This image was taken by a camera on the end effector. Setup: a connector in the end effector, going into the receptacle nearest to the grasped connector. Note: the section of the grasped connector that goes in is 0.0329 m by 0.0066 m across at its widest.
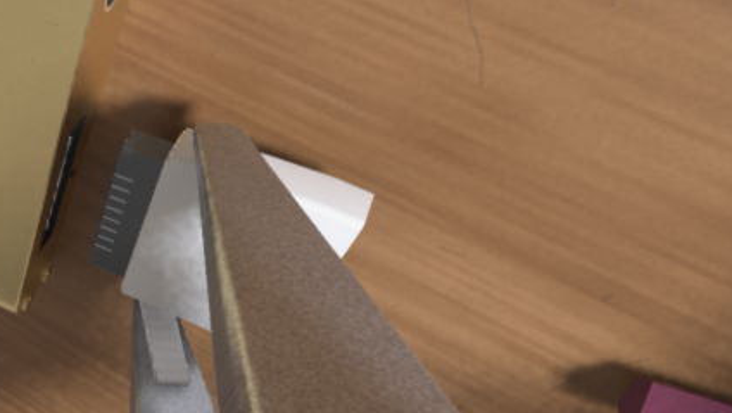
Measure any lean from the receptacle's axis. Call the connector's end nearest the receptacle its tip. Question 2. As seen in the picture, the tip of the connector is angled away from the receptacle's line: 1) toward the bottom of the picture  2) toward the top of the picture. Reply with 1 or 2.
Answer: 1

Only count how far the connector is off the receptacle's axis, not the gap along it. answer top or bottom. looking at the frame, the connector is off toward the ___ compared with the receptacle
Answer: top
